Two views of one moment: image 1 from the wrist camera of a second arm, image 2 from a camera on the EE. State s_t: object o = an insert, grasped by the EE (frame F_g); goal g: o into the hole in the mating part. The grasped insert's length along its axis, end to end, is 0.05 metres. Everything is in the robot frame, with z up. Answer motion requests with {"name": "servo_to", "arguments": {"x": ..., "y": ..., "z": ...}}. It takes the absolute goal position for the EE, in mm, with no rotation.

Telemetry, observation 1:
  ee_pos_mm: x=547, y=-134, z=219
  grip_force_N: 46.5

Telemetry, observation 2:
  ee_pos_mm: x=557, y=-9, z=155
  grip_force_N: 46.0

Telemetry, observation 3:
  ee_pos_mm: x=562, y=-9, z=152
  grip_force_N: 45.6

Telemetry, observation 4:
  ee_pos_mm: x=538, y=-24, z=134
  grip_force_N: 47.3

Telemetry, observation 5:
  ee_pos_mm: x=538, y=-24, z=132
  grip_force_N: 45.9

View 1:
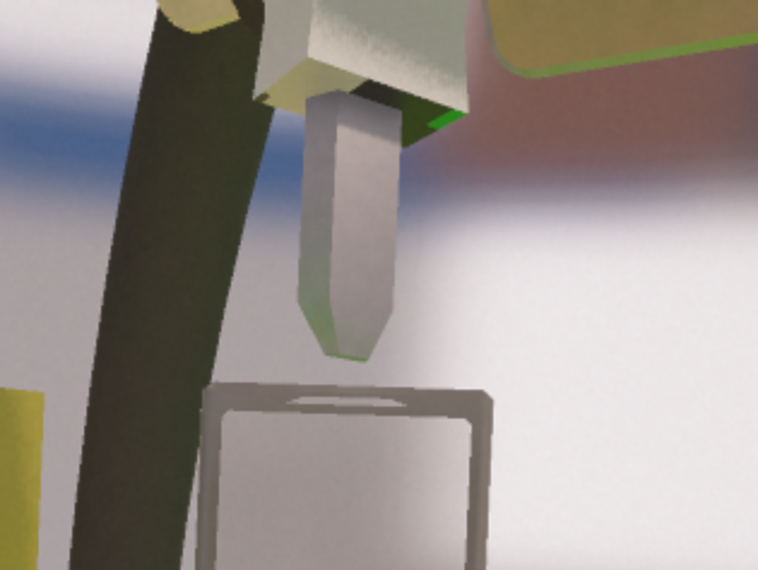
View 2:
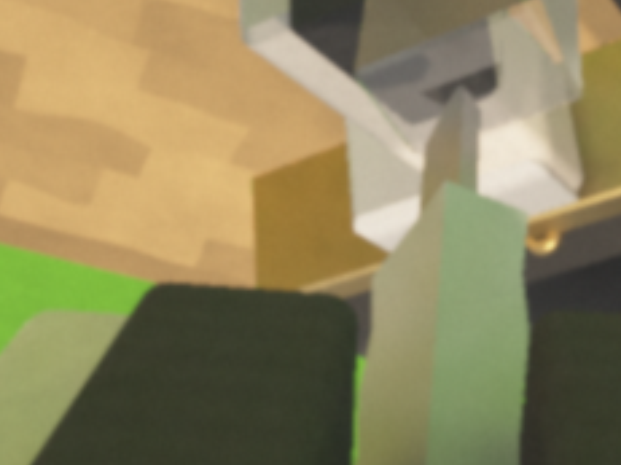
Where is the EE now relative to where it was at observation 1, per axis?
x=-9, y=110, z=-87
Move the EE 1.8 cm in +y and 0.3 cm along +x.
{"name": "servo_to", "arguments": {"x": 541, "y": -6, "z": 132}}
